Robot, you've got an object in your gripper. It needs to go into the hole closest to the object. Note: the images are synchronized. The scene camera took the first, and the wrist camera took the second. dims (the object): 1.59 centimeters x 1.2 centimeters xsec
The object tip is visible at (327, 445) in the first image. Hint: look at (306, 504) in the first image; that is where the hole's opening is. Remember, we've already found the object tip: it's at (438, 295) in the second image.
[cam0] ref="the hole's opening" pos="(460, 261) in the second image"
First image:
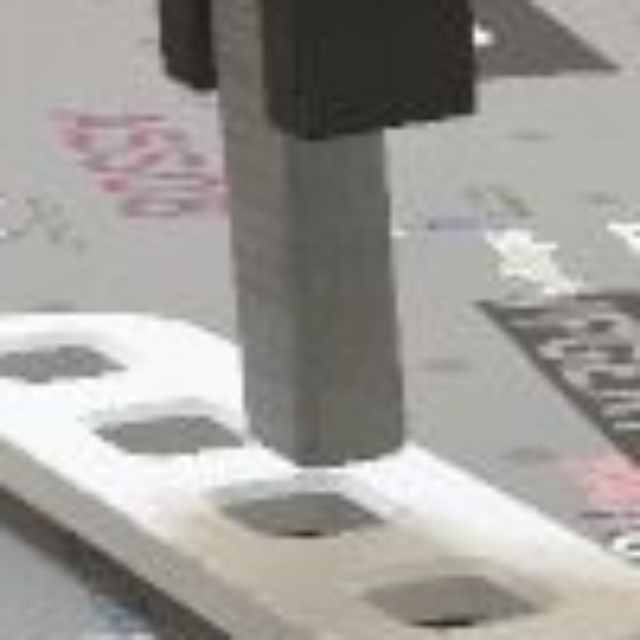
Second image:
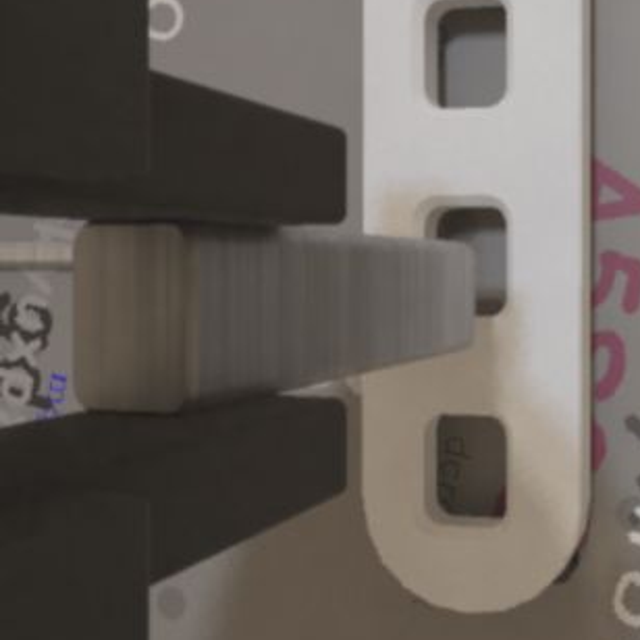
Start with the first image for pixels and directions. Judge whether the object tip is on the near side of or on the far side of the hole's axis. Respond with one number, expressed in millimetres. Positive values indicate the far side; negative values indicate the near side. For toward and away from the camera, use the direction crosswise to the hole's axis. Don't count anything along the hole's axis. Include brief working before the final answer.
The first image: leading end at (327, 445), hole at (306, 504)
The second image: leading end at (438, 295), hole at (460, 261)
Let g be the gap along the axis, d the offset away from the first image's camera, and s the offset to the right in the first image
s ≈ 2.3 mm
In the first image it looks 6.0 mm out along the axis: 0.96 g + 0.29 d = 6.0
In the second image it looks 5.2 mm across the axis (down is positive): -0.93 d + 0.38 s = 5.2
Solving: g = 7.7 mm, d = -4.7 mm
Answer: -4.7
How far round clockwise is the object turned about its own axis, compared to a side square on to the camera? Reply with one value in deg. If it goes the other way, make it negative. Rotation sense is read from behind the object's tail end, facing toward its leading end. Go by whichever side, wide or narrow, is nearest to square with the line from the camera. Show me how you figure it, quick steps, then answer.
Across its leading end, its midline runs from (277, 455) to (376, 435)
Square to the camera, that would run from (272, 449) to (381, 441)
So it's rolled about 24° counterclockwise
Answer: -24
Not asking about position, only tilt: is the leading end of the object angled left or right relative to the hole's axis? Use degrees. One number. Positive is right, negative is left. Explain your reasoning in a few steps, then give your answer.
Leading end at (327, 445)
20 mm back along its center line: (312, 254)
If it were straight, that would be at (320, 252)
The difference has a component of 8.7 px left
At about 10.15 px/mm, that's 8.7 / 10.15 = 0.9 mm
Its tail end leans asin(0.9 / 20) = 3° that way, so its leading end points right
Answer: 3
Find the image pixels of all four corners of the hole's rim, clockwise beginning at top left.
(206, 492), (332, 473), (407, 517), (279, 537)
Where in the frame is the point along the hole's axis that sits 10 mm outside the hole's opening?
(303, 410)
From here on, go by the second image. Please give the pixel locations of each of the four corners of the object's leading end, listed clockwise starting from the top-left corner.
(405, 246), (472, 245), (472, 346), (405, 345)
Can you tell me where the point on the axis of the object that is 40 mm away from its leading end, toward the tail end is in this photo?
(208, 312)
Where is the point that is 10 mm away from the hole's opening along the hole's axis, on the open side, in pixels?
(430, 260)
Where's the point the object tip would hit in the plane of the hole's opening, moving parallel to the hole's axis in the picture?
(461, 294)
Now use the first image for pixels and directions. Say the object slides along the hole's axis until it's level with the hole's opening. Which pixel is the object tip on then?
(329, 517)
